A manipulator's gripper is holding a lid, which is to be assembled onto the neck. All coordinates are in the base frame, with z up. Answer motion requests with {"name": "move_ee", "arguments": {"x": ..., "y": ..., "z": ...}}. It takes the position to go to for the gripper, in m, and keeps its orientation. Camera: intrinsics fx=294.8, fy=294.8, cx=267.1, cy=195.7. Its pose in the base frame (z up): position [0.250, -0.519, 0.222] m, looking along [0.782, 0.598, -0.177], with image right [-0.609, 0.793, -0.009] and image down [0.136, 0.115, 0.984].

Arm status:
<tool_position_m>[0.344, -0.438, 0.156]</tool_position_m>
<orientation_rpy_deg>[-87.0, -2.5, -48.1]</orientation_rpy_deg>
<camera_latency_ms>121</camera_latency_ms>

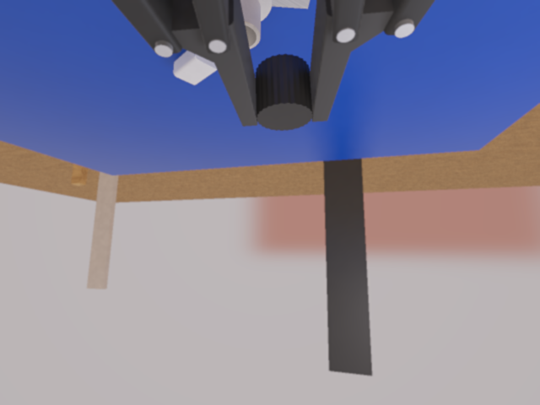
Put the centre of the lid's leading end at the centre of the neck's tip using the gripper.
{"name": "move_ee", "arguments": {"x": 0.358, "y": -0.453, "z": 0.136}}

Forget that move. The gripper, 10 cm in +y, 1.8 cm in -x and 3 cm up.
{"name": "move_ee", "arguments": {"x": 0.326, "y": -0.338, "z": 0.186}}
